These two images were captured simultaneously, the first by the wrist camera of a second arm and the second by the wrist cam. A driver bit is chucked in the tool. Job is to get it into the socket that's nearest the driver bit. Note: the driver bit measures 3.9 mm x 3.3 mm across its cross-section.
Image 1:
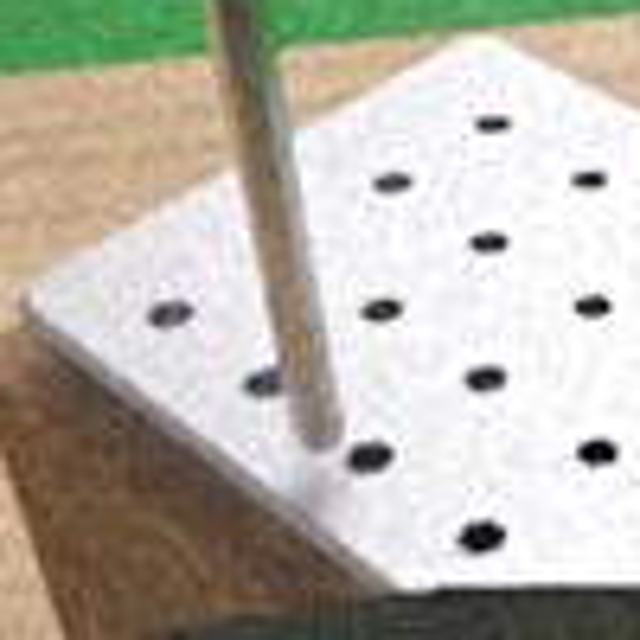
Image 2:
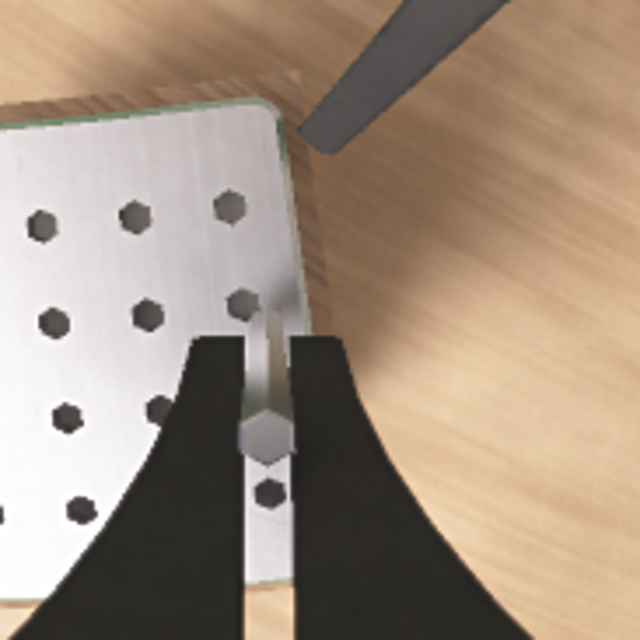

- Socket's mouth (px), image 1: (370, 457)
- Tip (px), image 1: (320, 439)
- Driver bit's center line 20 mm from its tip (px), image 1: (275, 212)
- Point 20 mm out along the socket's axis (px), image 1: (331, 235)
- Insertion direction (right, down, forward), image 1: [0.00, 0.74, 0.68]
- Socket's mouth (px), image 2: (243, 305)
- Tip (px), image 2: (266, 321)
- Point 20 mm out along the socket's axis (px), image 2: (239, 327)
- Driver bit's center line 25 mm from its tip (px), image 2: (266, 355)
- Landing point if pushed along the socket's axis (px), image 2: (266, 319)
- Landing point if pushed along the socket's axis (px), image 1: (325, 461)
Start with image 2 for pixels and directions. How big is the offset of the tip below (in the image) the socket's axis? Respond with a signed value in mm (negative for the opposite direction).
1.7
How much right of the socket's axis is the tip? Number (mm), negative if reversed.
2.7
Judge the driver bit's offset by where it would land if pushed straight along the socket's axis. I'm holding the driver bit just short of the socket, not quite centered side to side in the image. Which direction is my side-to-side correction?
Leftward.
